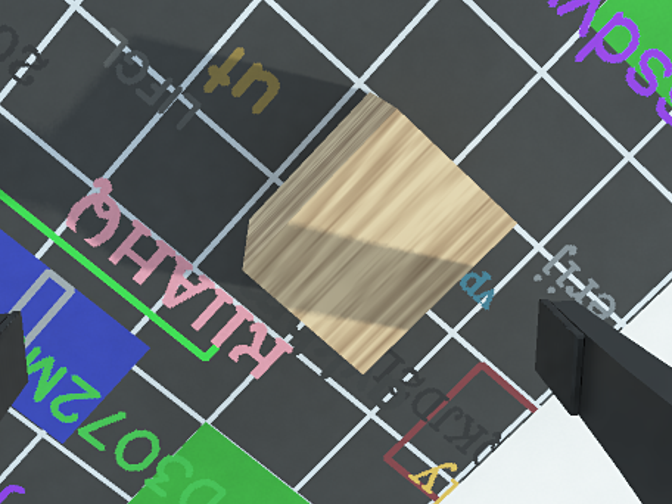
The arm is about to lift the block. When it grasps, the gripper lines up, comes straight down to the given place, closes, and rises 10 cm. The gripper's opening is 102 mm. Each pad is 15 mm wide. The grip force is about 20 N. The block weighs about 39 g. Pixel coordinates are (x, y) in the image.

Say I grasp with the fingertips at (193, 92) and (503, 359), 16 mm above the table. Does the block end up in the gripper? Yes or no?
Yes
